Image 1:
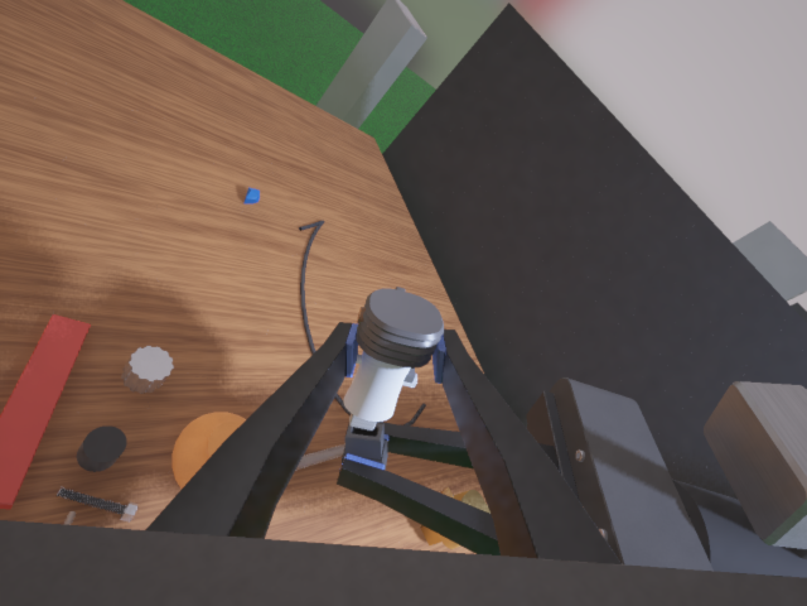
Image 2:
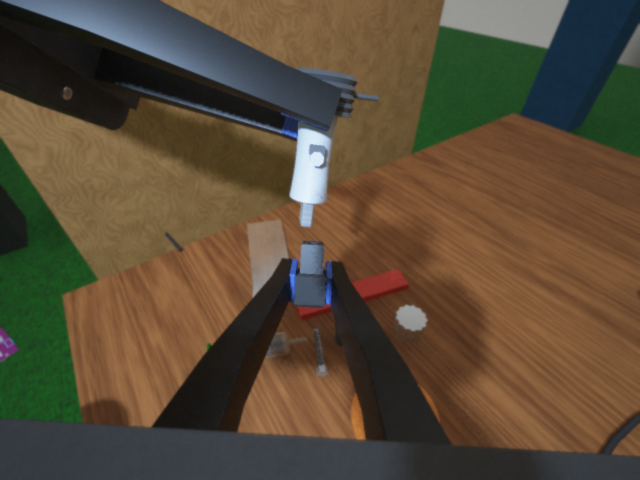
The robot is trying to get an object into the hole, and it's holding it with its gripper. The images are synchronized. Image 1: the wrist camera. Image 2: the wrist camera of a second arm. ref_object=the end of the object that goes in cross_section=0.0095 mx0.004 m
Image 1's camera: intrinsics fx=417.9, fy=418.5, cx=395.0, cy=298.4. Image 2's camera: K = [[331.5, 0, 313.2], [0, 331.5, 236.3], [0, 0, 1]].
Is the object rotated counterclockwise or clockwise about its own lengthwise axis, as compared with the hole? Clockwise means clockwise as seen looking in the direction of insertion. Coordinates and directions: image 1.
counterclockwise

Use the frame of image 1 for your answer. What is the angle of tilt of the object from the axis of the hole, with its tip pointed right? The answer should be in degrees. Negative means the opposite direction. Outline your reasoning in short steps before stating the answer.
Tip at (361, 424)
50 mm back along its center line: (403, 319)
If it were straight, that would be at (358, 316)
The difference has a component of 45.0 px right
At about 3.23 px/mm, that's 45.0 / 3.23 = 13.9 mm
Its back end leans asin(13.9 / 50) = 16° that way, so its tip points left
Final answer: -16

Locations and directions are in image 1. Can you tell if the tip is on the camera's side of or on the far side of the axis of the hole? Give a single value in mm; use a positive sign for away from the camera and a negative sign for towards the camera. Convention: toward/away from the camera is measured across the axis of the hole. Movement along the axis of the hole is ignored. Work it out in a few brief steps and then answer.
Image 1: tip at (361, 424), hole at (364, 429)
Image 2: tip at (305, 222), hole at (313, 242)
Let g be the gap along the axis, d the offset away from image 1's camera, and s the offset to the right in image 1
s ≈ -1.3 mm
In image 1 it looks 2.0 mm out along the axis: 0.63 g + 0.78 d = 2.0
In image 2 it looks 7.5 mm out along the axis: 1.0 g + 0.02 d - 0.08 s = 7.5
Solving: g = 7.5 mm, d = -3.5 mm
Final answer: -3.5
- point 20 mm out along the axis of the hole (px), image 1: (364, 393)
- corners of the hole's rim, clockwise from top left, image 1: (353, 423), (378, 426), (376, 435), (351, 432)
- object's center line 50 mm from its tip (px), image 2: (321, 86)
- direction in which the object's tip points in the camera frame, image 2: [-0.12, 0.94, 0.33]
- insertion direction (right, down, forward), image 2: [-0.06, 1.00, 0.06]
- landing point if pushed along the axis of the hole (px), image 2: (304, 241)
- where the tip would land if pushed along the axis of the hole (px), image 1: (361, 437)

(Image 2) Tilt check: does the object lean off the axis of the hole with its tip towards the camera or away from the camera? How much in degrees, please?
away, 16°

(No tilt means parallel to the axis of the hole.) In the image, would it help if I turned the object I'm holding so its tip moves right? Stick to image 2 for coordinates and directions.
Yes

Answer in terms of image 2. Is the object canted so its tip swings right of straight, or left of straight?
Left
